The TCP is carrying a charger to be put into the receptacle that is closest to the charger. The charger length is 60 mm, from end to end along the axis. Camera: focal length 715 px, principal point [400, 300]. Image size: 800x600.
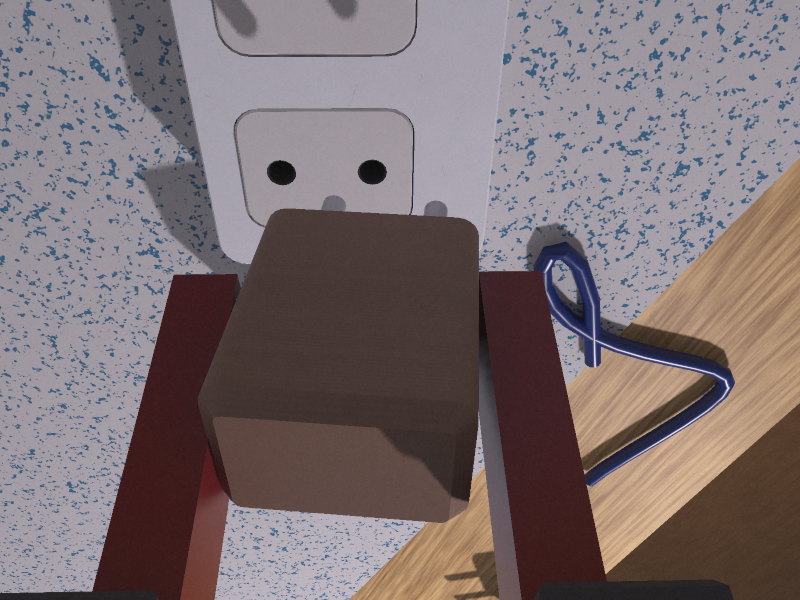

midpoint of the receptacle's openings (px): [326, 172]
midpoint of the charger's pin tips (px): [385, 206]
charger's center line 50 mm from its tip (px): [348, 411]
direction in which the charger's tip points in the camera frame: [0.08, -0.65, 0.76]
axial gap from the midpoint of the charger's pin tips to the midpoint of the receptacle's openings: 18.3 mm
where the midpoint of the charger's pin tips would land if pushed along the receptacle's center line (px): [384, 155]
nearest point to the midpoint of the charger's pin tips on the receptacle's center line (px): [321, 224]
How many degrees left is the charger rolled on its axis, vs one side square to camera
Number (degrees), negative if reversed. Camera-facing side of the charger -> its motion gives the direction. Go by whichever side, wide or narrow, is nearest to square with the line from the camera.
9
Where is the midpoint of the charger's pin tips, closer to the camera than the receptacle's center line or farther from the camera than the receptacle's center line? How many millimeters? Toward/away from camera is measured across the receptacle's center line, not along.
closer, 4.9 mm
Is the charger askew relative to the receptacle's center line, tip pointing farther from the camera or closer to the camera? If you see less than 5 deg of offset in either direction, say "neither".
neither
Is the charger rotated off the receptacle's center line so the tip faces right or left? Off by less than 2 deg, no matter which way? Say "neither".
right
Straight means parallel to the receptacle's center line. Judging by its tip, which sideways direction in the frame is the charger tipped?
Right
